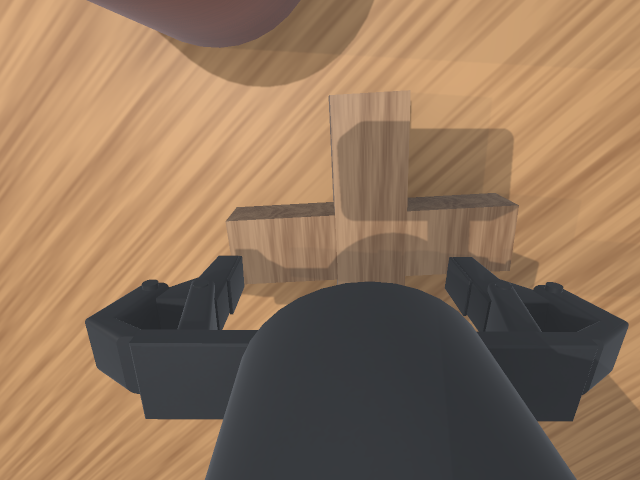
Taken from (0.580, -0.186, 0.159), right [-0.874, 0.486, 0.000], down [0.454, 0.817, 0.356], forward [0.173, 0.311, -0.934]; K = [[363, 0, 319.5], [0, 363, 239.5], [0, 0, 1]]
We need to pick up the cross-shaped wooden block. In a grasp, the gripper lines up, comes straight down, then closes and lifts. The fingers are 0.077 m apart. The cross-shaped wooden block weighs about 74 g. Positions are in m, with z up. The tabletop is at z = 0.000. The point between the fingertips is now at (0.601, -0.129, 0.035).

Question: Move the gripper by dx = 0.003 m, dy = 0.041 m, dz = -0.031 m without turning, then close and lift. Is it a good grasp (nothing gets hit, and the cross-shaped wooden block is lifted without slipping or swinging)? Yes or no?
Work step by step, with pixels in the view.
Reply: Open fingertips: (296, 311) and (452, 312)
Their height above the table: 0.005 m
Way in: clear.
The fingers overlap it by 0.016 m from their tips.
Width at the pads: 0.029 m
Once gripped, the pads press on it about 5° from head-on.
Weight: about 74 g
Center of mass: (368, 237), 0.041 m horizontally from the middle of where it's gripped
The pads can hold that.
Answer: Yes

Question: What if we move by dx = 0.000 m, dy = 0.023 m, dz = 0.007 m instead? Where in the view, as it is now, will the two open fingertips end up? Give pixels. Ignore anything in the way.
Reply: (273, 327) and (475, 328)

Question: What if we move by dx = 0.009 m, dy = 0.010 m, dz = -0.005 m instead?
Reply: (241, 294) and (431, 296)

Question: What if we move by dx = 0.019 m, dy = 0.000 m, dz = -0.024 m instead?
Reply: (217, 267) and (389, 268)

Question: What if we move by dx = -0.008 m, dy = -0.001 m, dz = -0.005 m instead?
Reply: (261, 254) and (460, 255)

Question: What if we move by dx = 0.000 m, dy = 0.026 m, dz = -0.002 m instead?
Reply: (279, 319) and (469, 320)
